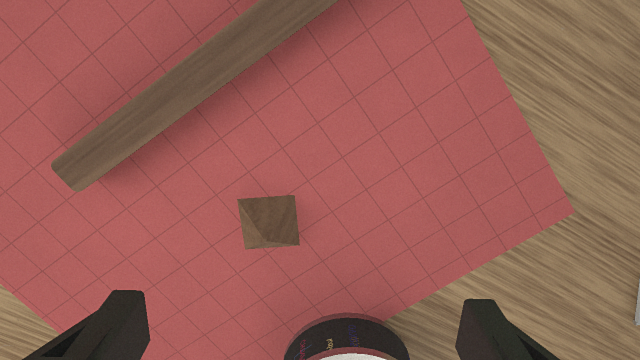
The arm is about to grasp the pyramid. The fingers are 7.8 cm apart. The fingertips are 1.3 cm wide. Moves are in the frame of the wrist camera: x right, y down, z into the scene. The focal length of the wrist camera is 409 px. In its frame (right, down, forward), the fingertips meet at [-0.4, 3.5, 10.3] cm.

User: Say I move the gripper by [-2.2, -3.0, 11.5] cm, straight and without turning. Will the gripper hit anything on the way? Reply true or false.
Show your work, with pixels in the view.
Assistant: Path of the gripper's tip: [304, 320] to [271, 189]
Height above the table: 13.1 cm to 1.3 cm
Nothing is in the way.
Answer: false

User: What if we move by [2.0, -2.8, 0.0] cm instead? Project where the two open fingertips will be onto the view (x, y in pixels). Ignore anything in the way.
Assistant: [228, 203] and [537, 212]

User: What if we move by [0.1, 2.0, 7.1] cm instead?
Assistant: [220, 307] and [404, 312]

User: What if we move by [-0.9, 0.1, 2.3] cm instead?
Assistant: [152, 294] and [405, 300]

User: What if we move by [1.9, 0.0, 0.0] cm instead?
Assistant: [225, 316] and [534, 323]

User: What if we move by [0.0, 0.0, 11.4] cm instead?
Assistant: [238, 244] and [386, 248]

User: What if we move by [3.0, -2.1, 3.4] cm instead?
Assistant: [281, 218] and [512, 225]

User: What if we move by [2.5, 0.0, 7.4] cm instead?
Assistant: [278, 258] and [458, 263]
